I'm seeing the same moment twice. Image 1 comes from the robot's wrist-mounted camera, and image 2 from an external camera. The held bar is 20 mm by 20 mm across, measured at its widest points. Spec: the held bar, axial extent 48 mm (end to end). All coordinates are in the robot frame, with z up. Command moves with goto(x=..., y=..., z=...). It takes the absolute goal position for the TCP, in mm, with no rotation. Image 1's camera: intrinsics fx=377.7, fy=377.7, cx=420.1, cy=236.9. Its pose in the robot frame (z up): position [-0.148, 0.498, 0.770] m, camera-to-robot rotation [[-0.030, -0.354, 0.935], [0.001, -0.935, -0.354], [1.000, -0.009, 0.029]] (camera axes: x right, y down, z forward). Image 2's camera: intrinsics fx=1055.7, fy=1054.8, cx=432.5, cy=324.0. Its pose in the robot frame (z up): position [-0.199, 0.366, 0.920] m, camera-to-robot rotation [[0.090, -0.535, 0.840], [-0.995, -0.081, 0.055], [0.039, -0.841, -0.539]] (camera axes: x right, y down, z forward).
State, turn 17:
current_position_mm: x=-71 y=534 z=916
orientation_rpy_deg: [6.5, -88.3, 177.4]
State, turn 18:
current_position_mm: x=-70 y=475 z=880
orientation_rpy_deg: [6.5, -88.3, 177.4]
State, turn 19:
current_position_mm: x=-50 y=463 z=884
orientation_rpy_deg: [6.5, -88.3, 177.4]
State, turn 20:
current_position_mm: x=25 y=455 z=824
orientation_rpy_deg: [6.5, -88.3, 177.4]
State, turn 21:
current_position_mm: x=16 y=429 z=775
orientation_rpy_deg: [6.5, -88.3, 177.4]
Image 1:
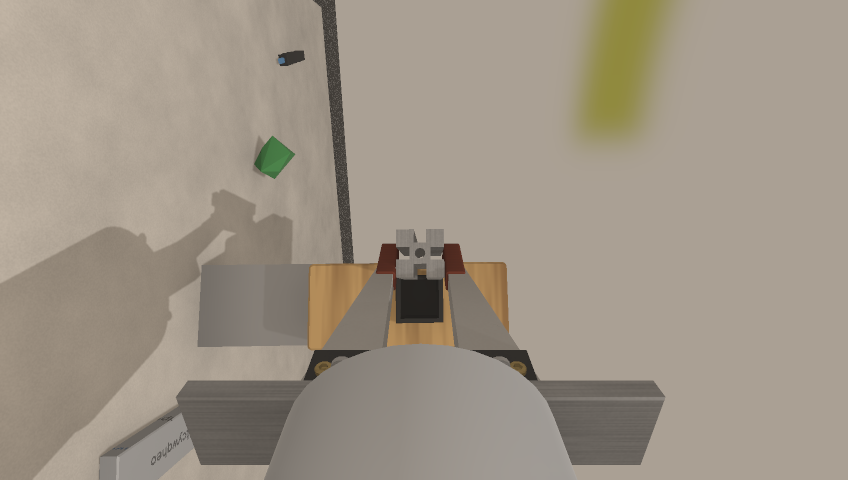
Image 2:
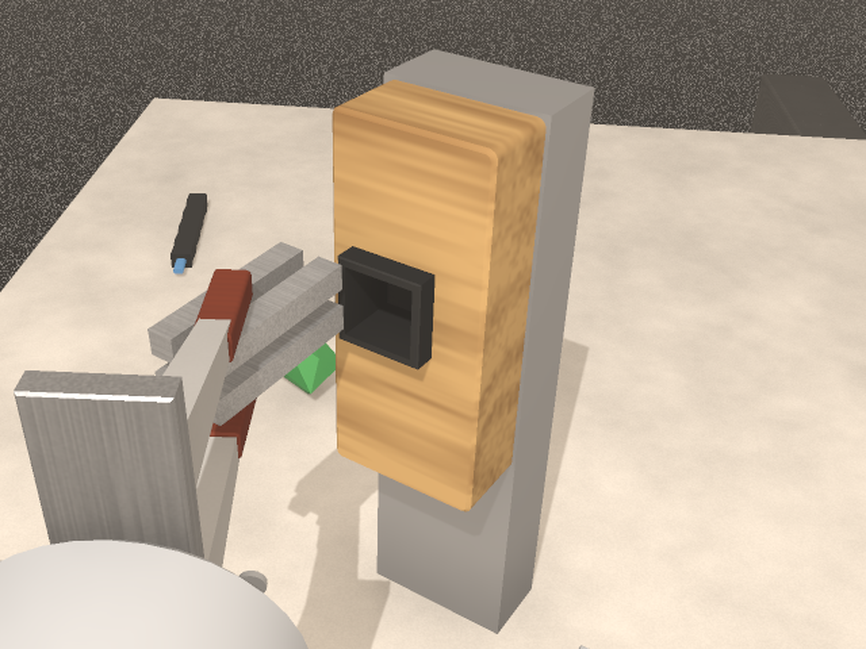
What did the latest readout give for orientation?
[6.5, -88.3, 177.4]

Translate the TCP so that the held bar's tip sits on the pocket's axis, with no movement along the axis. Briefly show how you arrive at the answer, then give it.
Now at x=16 y=429 z=775
Move by x=-9 y=-18 z=-2
x: 16 - 9 = 7
y: 429 - 18 = 411
z: 775 - 2 = 773
So: goto(x=7, y=411, z=773)
